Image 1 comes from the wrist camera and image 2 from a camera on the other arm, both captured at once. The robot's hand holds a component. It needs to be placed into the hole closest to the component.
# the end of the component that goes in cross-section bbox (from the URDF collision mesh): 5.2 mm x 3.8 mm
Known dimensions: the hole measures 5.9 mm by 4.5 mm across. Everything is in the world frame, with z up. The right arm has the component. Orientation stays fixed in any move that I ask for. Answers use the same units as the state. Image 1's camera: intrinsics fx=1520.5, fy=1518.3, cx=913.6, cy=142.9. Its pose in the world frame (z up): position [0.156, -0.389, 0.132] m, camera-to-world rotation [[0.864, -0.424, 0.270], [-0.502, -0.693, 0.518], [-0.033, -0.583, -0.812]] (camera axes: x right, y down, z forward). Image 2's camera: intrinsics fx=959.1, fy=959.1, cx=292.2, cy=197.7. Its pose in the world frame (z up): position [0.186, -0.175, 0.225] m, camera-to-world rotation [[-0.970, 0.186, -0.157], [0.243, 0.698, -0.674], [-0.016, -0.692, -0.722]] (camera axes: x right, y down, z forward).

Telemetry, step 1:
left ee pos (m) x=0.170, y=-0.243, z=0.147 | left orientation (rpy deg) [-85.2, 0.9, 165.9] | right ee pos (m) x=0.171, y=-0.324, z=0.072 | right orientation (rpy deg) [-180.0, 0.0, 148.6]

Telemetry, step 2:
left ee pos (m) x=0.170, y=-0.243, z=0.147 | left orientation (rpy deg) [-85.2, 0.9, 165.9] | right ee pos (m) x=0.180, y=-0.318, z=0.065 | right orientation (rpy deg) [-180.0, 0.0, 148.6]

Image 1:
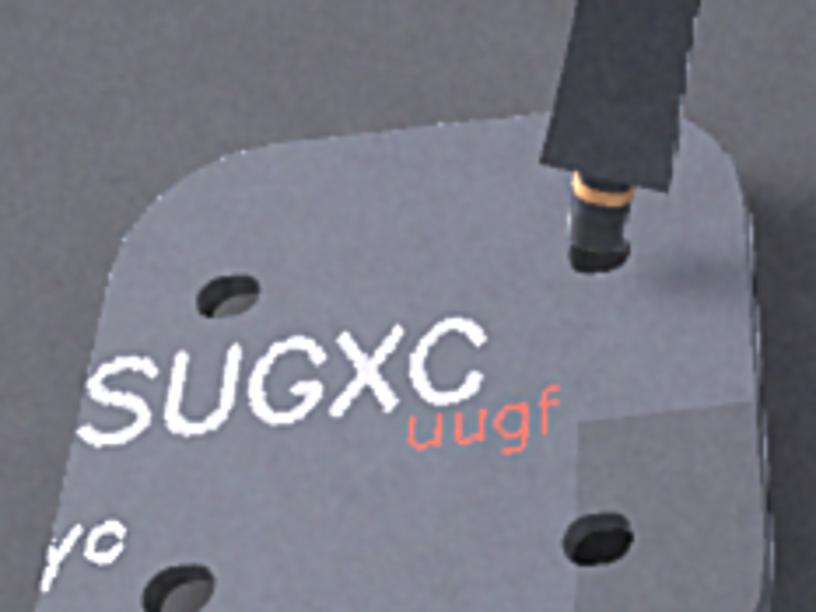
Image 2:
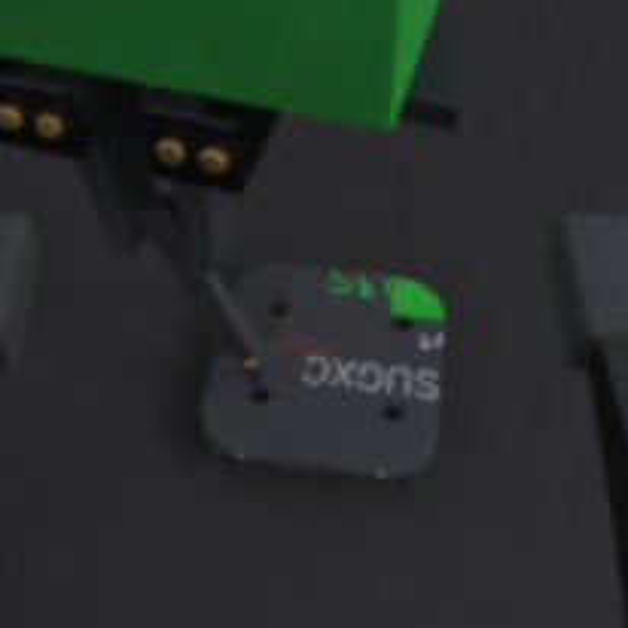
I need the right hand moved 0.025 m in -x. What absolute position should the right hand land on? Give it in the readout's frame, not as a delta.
x=0.155, y=-0.318, z=0.065
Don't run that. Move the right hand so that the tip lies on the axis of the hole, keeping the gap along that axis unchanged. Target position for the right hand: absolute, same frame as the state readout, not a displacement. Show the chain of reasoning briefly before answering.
Now at x=0.180, y=-0.318, z=0.065
Move by x=0.000, y=0.002, z=0.000
x: 0.180 + 0.000 = 0.180
y: -0.318 + 0.002 = -0.316
z: 0.065 + 0.000 = 0.065
Final answer: x=0.180, y=-0.316, z=0.065
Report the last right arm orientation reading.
[-180.0, 0.0, 148.6]
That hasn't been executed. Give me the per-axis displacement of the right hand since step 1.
x=0.009, y=0.006, z=-0.007
